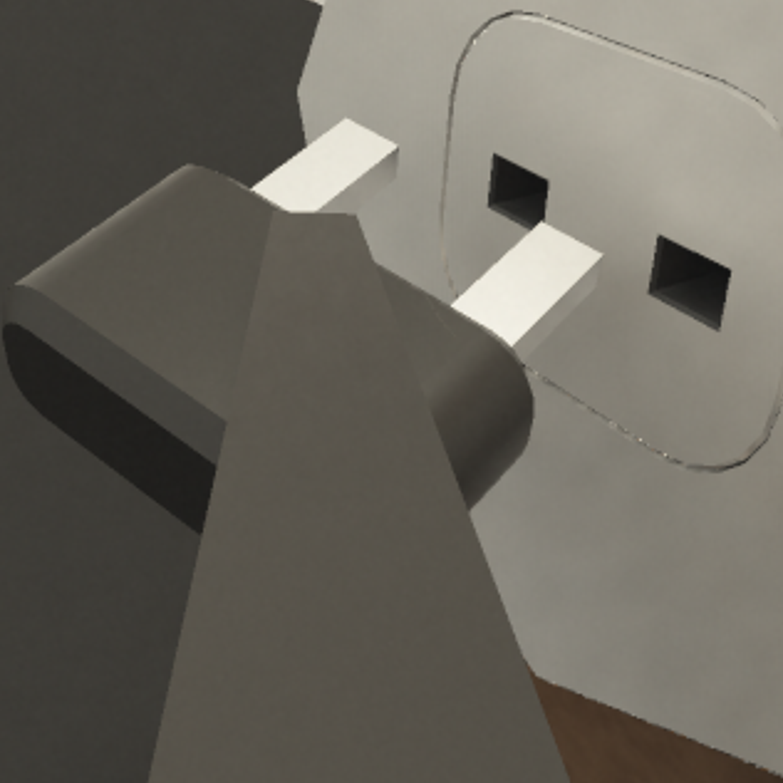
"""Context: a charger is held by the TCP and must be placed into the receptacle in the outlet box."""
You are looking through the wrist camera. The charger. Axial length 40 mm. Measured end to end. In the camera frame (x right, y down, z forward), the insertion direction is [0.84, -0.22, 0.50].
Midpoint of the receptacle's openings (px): (597, 235)
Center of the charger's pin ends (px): (468, 196)
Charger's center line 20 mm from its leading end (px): (329, 316)
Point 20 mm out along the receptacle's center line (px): (424, 282)
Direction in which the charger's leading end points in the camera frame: [0.65, -0.53, 0.54]
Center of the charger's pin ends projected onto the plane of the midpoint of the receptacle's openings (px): (545, 178)
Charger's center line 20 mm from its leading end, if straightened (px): (284, 240)
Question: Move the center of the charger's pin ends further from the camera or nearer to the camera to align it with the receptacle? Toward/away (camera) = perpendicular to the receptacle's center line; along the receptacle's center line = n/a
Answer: Nearer
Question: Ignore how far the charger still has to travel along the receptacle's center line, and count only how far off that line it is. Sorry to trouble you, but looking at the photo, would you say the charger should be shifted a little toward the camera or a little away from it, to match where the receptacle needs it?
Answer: toward
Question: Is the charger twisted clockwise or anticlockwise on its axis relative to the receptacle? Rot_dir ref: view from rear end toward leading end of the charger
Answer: Clockwise
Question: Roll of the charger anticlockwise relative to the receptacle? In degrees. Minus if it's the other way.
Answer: -13
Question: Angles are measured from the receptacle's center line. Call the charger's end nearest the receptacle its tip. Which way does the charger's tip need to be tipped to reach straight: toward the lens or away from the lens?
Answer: Toward the lens, by 5°.
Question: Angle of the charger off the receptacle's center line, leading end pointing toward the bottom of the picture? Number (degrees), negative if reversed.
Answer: -21
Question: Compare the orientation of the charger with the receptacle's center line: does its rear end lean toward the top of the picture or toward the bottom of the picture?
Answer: Down
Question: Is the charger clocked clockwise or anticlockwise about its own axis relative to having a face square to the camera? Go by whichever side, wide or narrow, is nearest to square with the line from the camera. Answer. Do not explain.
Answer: Anticlockwise
